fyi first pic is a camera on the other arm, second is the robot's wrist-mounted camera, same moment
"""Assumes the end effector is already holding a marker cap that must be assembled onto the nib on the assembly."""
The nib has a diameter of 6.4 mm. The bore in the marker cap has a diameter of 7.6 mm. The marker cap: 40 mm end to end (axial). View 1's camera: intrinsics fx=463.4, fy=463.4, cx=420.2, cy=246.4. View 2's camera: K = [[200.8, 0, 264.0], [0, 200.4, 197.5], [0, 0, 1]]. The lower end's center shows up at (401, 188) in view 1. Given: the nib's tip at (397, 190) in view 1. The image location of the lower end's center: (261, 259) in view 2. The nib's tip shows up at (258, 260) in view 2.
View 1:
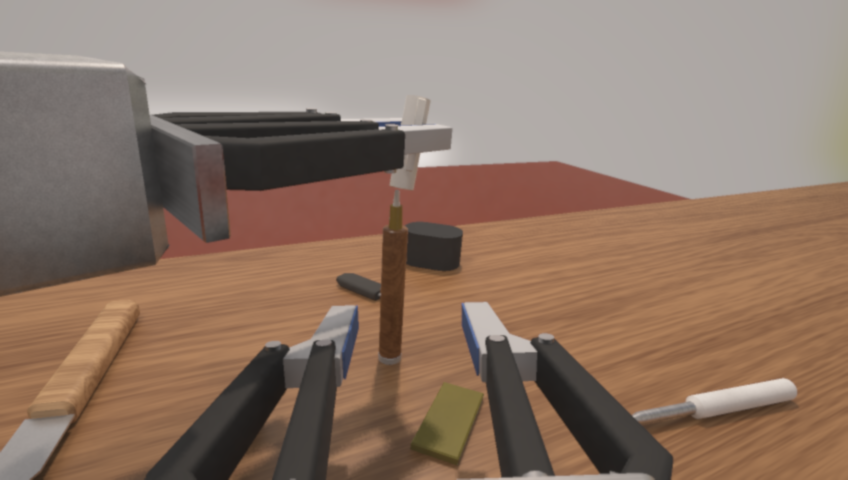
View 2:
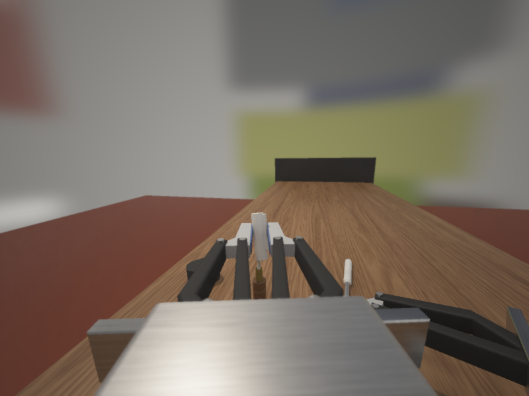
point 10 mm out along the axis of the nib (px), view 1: (398, 168)
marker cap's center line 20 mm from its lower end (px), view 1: (409, 143)
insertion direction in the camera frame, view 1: [-0.06, 0.93, 0.36]
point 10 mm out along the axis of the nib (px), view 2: (258, 250)
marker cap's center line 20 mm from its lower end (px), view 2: (259, 235)
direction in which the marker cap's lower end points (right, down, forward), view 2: [0.10, 0.99, -0.04]
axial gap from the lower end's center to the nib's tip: 1.5 mm
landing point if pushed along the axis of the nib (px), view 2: (261, 260)
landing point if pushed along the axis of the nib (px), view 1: (401, 191)

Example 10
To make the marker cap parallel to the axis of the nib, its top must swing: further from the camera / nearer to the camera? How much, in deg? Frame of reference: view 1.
13° nearer

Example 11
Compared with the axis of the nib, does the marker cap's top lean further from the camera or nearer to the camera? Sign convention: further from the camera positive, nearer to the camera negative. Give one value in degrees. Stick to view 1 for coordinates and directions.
13

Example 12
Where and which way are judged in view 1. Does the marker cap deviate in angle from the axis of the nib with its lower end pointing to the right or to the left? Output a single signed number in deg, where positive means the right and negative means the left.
-8
